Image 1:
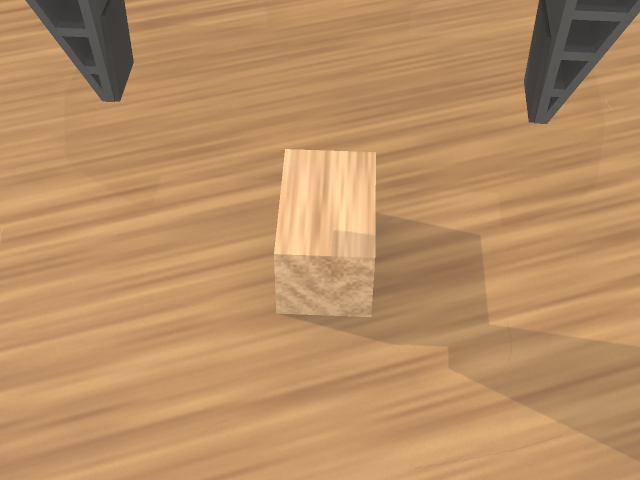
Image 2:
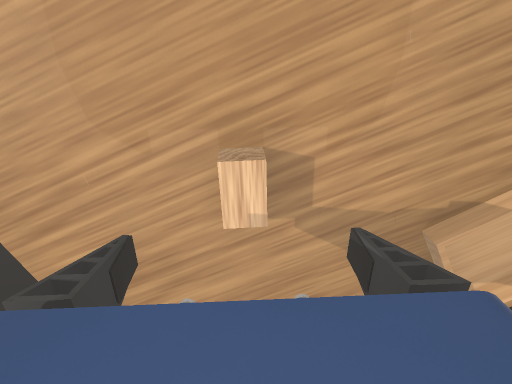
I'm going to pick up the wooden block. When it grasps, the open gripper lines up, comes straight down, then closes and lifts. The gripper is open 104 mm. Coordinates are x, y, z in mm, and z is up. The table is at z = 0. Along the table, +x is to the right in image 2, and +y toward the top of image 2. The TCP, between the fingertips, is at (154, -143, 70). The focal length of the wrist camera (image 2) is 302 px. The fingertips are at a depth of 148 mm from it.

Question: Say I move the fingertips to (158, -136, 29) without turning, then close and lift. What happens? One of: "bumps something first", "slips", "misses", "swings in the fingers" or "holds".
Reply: misses
